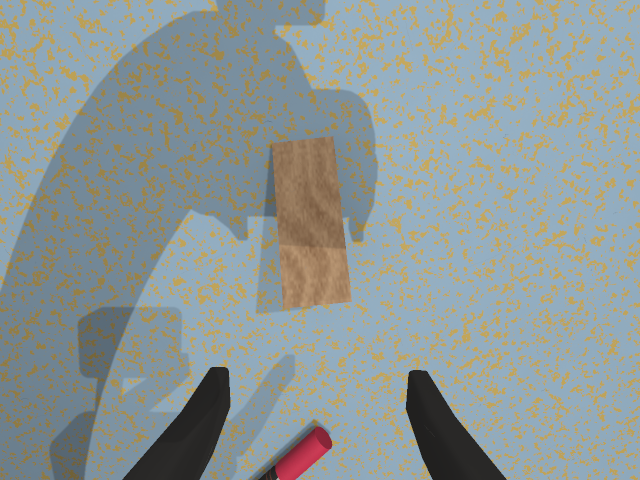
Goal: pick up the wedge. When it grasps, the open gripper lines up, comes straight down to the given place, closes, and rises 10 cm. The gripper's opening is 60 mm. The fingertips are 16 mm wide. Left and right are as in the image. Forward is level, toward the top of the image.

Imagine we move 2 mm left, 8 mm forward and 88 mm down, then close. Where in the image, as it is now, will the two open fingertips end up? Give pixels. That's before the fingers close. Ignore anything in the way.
[262, 277] and [368, 279]

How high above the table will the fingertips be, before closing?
21 mm

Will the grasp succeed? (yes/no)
yes

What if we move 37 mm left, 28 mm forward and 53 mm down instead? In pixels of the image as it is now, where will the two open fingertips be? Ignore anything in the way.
[175, 263] and [305, 265]

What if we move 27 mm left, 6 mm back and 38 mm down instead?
[191, 346] and [325, 348]

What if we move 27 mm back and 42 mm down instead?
[255, 381] and [383, 384]

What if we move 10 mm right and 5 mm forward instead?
[257, 375] and [436, 378]
